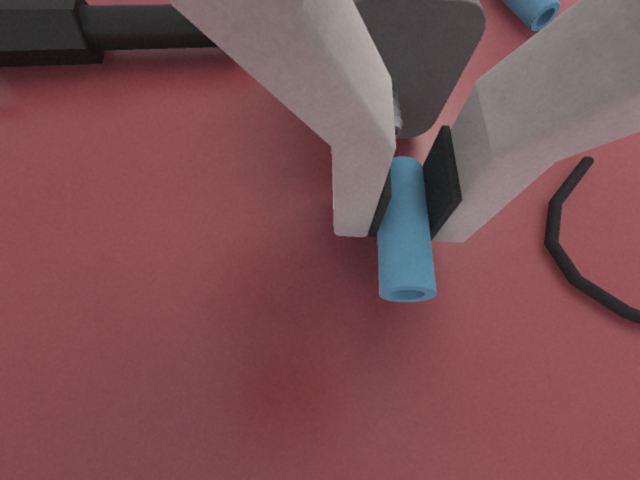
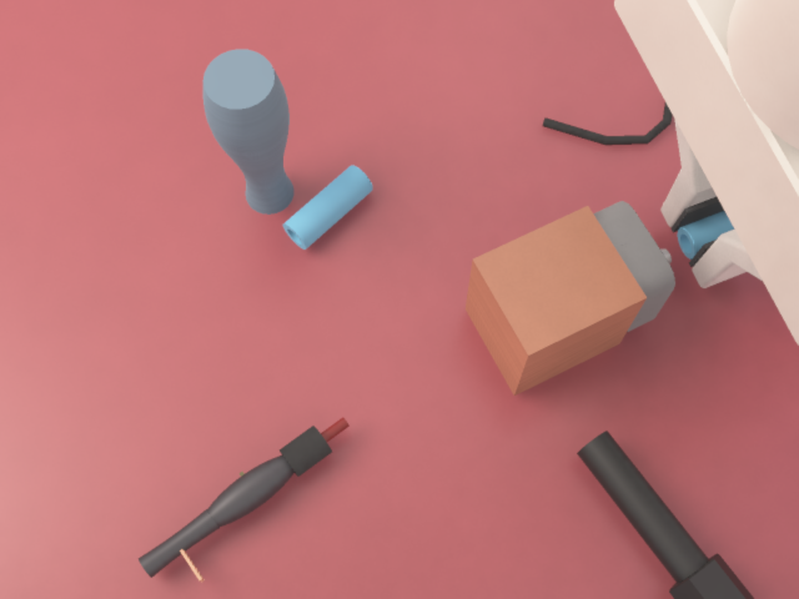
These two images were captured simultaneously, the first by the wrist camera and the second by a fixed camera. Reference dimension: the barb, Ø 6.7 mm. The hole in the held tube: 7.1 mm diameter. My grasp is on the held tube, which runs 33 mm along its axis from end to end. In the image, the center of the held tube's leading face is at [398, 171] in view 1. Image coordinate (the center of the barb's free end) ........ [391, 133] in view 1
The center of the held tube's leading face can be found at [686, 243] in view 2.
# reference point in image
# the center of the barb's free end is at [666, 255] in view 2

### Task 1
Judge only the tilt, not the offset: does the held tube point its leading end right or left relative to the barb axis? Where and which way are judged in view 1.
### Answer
Right
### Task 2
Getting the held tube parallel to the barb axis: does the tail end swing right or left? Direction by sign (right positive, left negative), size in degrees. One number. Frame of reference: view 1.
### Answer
4
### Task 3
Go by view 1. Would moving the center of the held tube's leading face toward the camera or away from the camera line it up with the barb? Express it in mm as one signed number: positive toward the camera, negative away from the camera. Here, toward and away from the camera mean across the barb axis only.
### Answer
3.6
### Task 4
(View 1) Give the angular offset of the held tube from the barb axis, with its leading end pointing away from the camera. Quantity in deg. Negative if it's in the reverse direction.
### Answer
2
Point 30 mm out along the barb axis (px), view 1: [407, 237]
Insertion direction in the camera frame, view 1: [-0.02, -0.90, 0.43]
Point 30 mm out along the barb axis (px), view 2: [742, 219]
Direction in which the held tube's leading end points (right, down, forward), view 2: [-0.93, 0.35, -0.12]
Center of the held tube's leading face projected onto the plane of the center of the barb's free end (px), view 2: [661, 255]
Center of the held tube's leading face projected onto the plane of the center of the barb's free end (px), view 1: [394, 142]
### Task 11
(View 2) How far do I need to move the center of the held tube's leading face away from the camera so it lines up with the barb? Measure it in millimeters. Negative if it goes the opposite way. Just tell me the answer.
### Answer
-3.5
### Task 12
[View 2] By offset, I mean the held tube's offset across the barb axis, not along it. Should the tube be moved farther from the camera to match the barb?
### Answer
No
